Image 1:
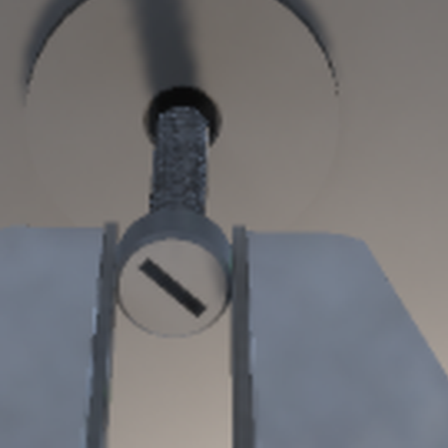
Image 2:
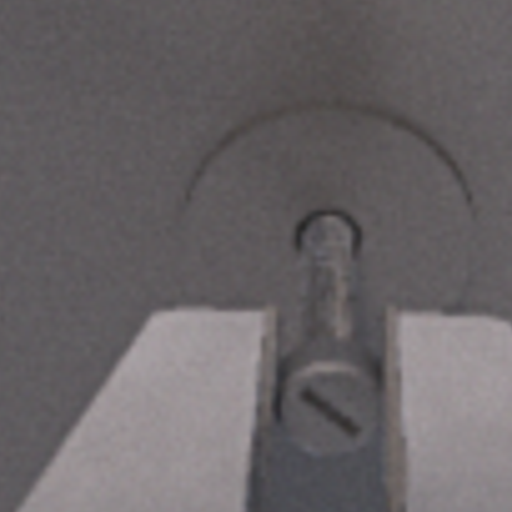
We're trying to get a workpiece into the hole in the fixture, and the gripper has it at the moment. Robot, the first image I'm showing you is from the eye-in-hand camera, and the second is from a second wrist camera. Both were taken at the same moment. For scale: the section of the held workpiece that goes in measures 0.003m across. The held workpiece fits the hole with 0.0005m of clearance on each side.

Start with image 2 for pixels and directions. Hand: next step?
It's lined up and straight, so push it straight in.
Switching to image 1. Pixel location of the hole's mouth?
(182,121)
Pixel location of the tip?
(182,130)
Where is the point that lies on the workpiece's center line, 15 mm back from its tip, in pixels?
(174,256)
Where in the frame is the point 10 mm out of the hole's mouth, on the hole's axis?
(181,197)
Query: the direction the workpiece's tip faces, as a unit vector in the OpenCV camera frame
[0.01, -0.40, 0.92]
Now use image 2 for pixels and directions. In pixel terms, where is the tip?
(328,236)
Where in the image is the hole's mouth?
(328,241)
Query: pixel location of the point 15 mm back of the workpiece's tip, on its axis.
(329,377)
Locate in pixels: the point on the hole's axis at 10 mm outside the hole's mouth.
(326,335)
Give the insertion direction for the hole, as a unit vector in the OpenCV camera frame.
[0.00, -0.50, 0.87]
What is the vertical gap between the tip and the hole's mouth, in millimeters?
0.2 mm
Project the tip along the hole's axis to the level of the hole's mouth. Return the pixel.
(328,234)
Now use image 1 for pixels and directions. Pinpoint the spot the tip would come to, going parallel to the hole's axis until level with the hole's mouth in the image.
(182,129)
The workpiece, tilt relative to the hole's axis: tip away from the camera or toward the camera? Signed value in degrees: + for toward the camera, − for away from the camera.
+1
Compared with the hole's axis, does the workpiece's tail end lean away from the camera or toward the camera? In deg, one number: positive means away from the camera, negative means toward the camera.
+1
